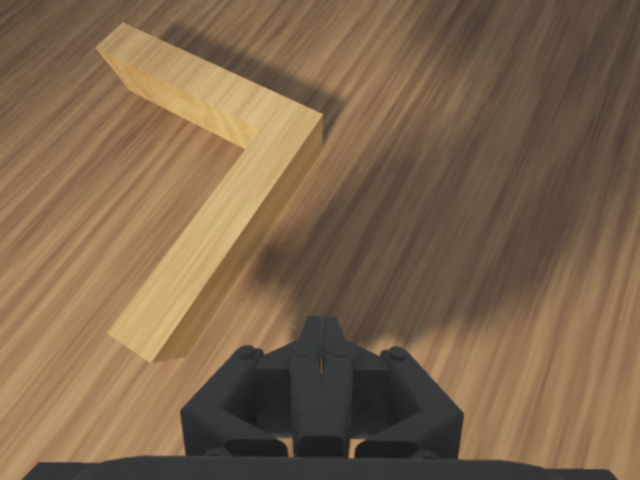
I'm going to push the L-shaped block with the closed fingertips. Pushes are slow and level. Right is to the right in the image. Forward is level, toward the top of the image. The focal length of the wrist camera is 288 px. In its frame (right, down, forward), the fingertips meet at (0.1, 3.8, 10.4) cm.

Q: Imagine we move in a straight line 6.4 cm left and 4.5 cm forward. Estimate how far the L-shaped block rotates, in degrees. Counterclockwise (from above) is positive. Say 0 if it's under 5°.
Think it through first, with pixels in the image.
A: The push goes from (321, 344) to (165, 227).
In the image, it goes mostly left.
The center of mass is at (218, 158).
The push's line passes below the center of mass.
Pushing left, below the center of mass, turns it clockwise.
Answer: -31
